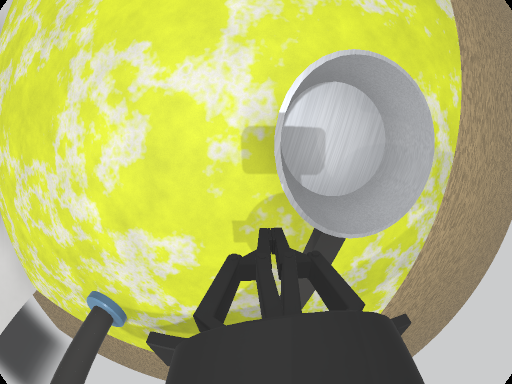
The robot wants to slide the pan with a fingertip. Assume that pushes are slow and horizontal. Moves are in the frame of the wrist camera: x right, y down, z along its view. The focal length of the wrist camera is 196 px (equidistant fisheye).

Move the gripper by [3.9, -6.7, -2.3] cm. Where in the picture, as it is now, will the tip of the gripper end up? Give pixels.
[334, 135]

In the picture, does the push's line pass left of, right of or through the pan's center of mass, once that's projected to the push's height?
Left of it

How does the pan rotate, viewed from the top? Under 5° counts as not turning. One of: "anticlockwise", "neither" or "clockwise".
clockwise
